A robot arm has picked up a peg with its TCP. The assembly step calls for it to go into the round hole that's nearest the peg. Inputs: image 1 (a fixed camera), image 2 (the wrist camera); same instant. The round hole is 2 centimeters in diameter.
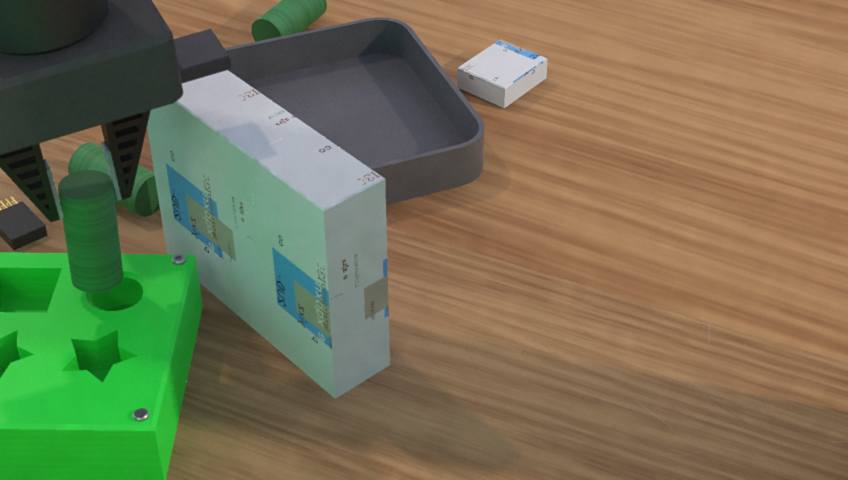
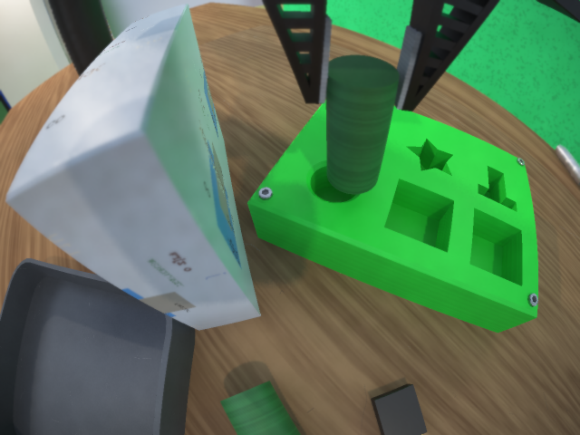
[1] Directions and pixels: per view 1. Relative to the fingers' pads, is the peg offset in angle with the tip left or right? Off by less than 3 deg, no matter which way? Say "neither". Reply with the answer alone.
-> left

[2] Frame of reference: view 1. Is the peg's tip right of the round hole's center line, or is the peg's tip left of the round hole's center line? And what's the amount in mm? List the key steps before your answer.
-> Tip at [97, 277], round hole at [116, 290]
Gap along the axis ≈ 6.9 mm
Pushed straight in, it lands at [100, 290]
Its miss has a component of 16.0 px left
Scale that way ≈ 2.66 px/mm
Offset = 16.0 / 2.66 = 6.0 mm
So: left, 6.0 mm

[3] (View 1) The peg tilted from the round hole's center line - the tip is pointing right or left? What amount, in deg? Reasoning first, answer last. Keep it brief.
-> Tip at [97, 277]
30 mm back along its center line: [89, 212]
If it were straight, that would be at [85, 215]
The difference has a component of 4.4 px right
At about 2.78 px/mm, that's 4.4 / 2.78 = 1.6 mm
Its back end leans asin(1.6 / 30) = 3° that way, so its tip points left
So: left, 3 deg

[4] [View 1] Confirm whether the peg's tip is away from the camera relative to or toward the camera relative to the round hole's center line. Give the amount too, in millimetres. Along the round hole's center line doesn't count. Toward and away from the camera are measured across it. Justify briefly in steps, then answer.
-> View 1: tip at [97, 277], round hole at [116, 290]
View 2: tip at [352, 173], round hole at [335, 180]
Let g be the gap along the axis, d the offset away from view 1's camera, and s the offset to the right in view 1
s ≈ -6.0 mm
In view 1 it looks 6.5 mm out along the axis: 0.76 g + 0.65 d = 6.5
In view 2 it looks 3.5 mm out along the axis: 0.67 g - 0.74 d - 0.04 s = 3.5
Solving: g = 6.9 mm, d = 1.9 mm
So: away, 1.9 mm

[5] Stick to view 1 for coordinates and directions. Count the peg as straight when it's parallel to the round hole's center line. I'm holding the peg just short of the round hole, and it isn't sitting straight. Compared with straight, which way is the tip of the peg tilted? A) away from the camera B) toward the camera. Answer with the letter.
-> B

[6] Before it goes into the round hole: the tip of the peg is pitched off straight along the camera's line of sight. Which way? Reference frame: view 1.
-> Toward the lens
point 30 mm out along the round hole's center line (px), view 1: [105, 230]
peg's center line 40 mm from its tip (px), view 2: [361, 77]
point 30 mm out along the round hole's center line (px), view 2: [342, 117]
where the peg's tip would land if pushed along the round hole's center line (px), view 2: [350, 185]
